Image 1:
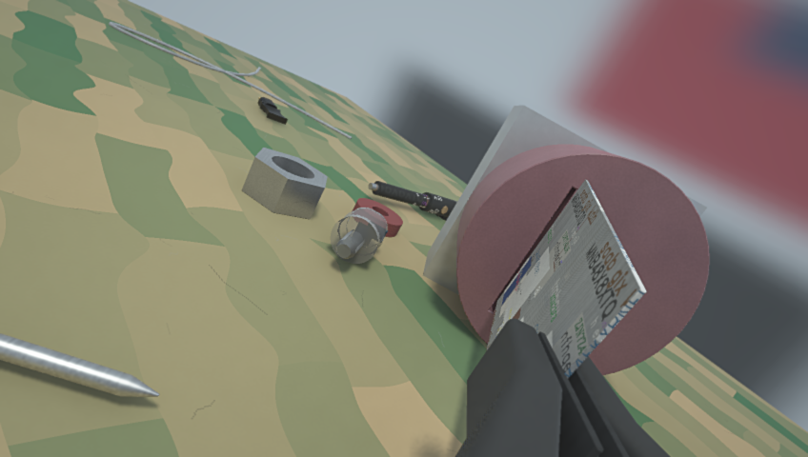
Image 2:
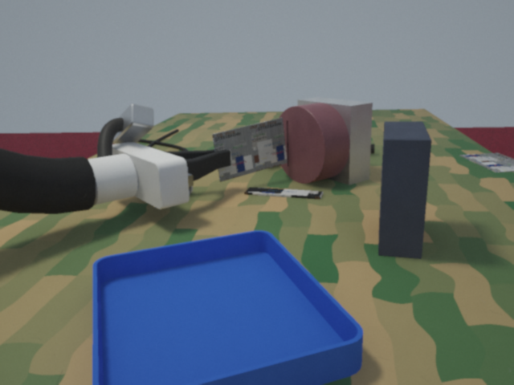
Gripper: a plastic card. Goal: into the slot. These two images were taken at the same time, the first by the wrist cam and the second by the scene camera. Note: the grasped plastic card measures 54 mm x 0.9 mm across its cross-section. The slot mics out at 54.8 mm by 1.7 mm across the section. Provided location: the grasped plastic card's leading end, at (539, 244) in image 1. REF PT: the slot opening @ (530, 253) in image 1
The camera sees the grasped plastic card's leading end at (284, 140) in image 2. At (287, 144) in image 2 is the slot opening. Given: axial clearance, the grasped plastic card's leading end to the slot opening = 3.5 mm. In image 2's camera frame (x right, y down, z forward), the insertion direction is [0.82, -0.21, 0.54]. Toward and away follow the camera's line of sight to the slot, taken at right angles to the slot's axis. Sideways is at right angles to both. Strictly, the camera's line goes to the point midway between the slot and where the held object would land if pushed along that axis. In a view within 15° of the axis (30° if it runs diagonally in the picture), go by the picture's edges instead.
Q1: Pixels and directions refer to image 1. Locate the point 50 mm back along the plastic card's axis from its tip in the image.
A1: (537, 310)
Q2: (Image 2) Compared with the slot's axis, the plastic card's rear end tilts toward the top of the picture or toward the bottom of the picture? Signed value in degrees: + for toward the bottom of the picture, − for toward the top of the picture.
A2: 4
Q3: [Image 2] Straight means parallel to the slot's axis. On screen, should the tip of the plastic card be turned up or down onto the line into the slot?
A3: down
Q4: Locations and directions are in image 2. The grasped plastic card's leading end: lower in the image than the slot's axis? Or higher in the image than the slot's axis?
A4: higher
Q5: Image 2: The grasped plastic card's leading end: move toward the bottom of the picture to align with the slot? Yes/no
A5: yes
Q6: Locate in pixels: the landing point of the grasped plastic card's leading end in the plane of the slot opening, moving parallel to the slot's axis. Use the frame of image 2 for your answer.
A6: (287, 140)
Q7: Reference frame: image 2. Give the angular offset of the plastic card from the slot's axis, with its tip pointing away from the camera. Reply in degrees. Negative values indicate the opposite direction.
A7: -10
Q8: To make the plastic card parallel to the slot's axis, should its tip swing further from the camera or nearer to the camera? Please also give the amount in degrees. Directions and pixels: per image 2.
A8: further, 10°
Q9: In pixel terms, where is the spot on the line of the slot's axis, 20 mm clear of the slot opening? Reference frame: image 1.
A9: (540, 274)
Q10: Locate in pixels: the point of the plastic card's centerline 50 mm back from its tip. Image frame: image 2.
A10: (246, 150)
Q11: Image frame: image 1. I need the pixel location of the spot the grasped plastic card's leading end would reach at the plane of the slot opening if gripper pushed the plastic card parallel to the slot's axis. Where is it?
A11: (537, 241)
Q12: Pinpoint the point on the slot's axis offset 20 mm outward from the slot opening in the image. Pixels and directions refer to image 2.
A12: (273, 147)
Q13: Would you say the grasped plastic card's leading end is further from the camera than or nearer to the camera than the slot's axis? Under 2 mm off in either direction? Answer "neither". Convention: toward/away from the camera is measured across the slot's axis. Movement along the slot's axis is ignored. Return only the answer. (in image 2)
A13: neither
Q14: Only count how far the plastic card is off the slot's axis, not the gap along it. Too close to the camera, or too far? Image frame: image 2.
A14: Too close.
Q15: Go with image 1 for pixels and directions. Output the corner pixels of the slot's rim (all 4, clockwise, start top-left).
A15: (571, 188), (575, 191), (493, 311), (489, 309)
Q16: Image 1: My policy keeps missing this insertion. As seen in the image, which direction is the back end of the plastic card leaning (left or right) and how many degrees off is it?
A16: Left, 10 degrees
